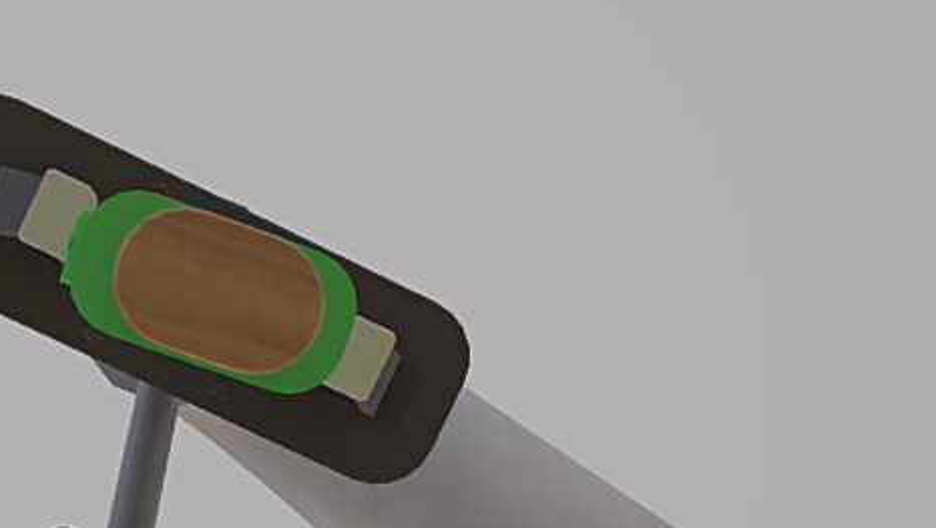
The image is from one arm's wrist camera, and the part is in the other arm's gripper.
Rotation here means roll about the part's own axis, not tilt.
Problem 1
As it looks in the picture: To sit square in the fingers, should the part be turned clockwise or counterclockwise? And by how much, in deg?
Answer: 6° clockwise
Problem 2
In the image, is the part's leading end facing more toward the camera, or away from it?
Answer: toward
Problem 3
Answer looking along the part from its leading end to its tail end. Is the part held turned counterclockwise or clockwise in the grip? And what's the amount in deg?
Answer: 6° counterclockwise
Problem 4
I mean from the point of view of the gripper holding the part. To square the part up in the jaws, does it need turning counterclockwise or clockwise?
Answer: counterclockwise
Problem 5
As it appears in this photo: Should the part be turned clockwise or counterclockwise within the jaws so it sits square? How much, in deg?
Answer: 6° clockwise
